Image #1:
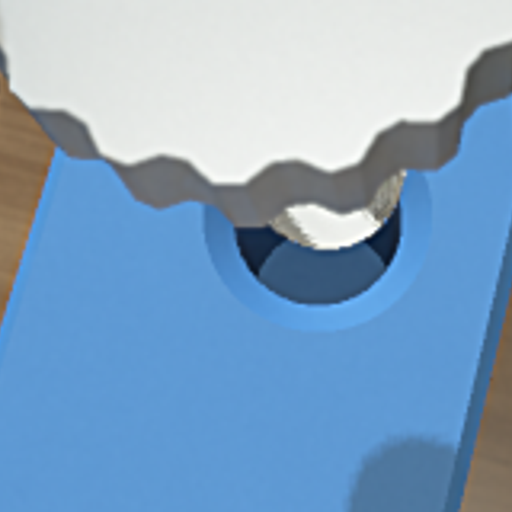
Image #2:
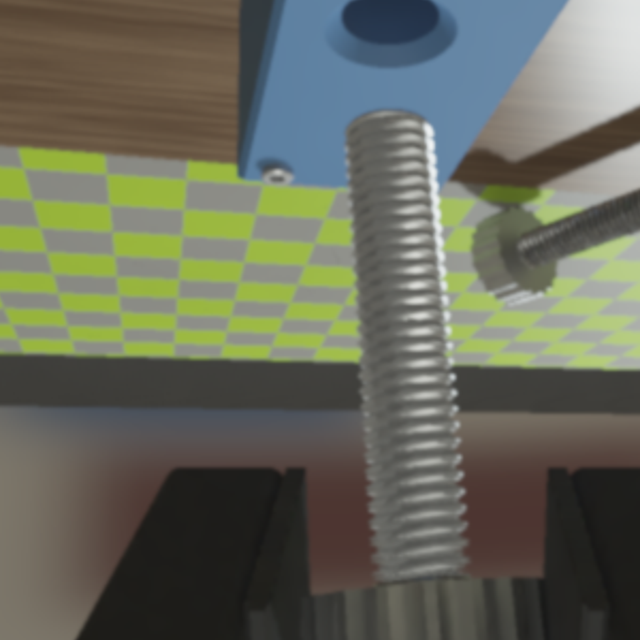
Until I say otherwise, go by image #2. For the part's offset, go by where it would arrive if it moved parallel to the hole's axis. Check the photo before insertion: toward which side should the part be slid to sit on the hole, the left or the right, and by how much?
The right, 1 mm

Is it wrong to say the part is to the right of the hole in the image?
Yes

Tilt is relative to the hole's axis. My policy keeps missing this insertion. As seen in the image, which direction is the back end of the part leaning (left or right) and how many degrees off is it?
Right, 2 degrees

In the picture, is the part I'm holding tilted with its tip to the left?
Yes
